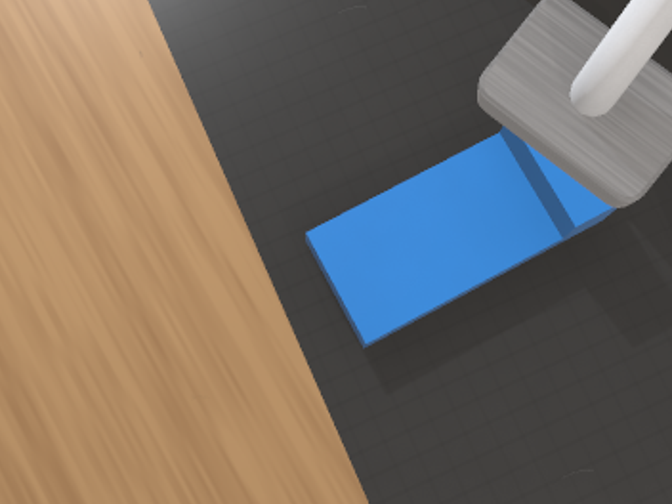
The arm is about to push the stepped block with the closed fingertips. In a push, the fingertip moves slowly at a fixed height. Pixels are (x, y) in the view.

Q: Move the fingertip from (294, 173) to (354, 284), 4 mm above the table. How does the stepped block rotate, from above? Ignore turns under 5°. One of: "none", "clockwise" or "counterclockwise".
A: counterclockwise
